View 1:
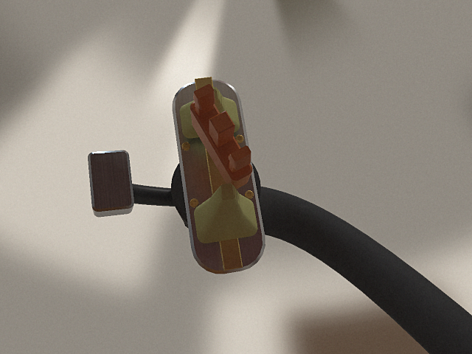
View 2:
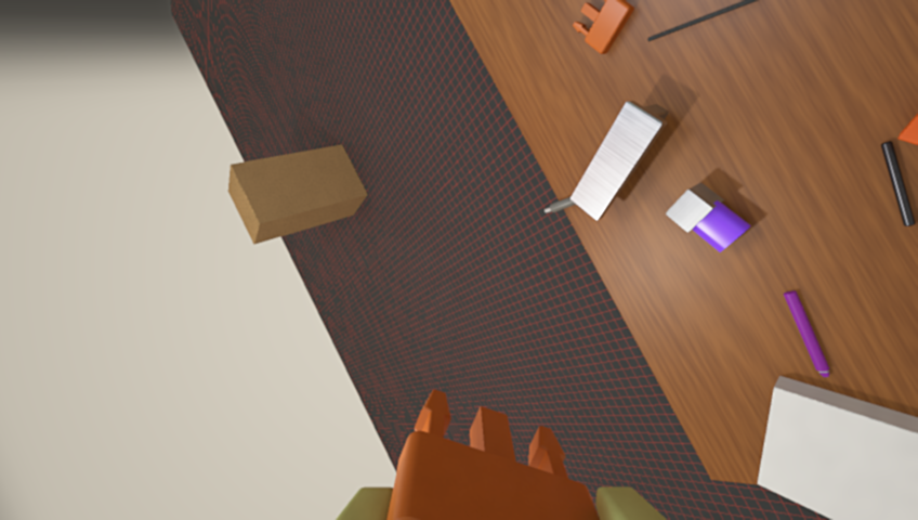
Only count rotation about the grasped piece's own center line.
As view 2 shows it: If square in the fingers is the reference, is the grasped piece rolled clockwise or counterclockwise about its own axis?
Clockwise
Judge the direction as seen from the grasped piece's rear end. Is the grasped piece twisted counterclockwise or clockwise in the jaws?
Clockwise
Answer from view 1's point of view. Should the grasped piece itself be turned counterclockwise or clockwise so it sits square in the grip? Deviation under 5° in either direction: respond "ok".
Clockwise
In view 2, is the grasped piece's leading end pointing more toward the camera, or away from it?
Away
